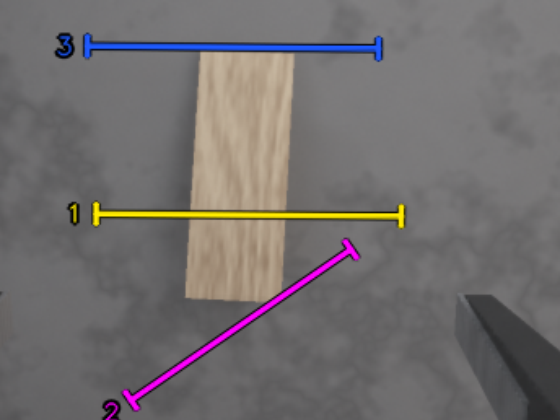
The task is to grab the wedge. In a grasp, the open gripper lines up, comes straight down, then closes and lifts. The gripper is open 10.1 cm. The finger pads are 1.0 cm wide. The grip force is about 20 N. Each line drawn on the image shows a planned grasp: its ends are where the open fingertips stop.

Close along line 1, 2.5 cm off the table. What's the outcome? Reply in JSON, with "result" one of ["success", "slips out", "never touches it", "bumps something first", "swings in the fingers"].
{"result": "never touches it"}
